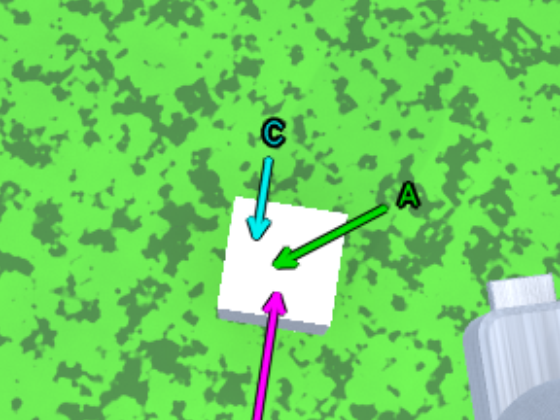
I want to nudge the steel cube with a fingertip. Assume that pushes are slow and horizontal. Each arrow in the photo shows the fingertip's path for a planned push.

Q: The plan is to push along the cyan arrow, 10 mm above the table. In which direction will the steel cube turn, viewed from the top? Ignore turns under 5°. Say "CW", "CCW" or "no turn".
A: CCW
